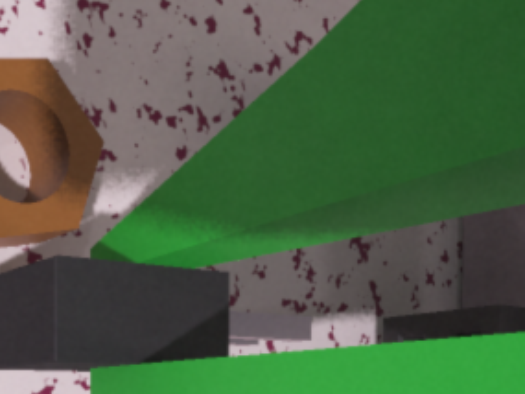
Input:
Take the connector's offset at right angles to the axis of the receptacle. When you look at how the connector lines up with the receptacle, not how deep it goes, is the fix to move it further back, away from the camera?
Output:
Yes
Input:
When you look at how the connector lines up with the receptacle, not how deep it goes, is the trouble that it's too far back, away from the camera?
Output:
No
